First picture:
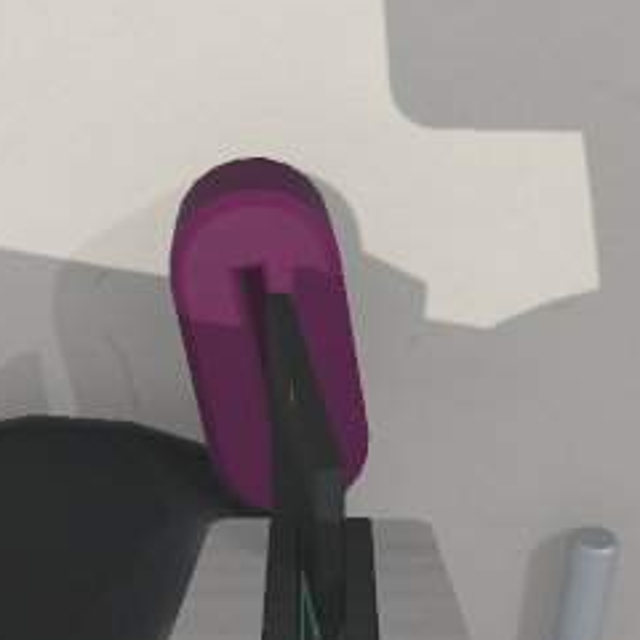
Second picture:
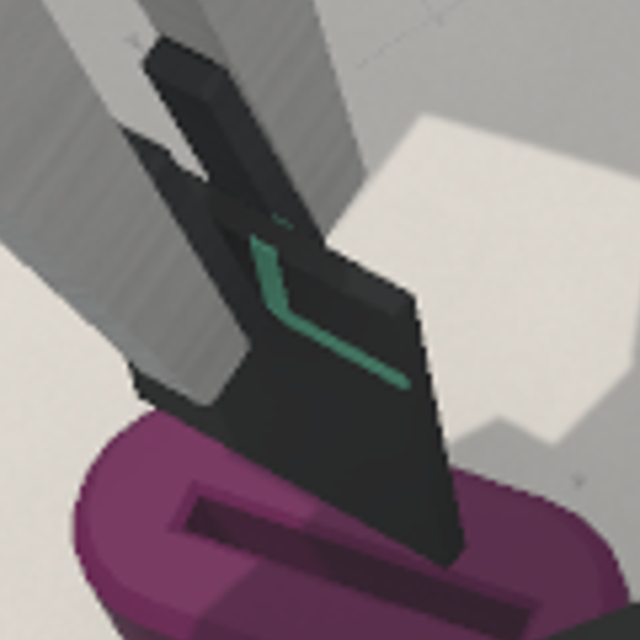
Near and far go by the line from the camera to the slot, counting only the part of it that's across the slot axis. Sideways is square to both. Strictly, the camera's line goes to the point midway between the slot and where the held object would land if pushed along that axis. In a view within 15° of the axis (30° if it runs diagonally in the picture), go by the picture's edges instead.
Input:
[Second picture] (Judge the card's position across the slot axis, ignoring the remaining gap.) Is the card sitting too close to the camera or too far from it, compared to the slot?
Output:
Too far
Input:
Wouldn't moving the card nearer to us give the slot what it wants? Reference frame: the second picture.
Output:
Yes
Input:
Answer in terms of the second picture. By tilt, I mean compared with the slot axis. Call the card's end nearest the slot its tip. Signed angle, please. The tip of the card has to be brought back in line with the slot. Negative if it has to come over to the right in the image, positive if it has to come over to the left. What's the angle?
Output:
-5°
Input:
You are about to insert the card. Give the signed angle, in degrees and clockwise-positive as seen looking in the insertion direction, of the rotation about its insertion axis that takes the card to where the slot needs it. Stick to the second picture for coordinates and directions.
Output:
-9°
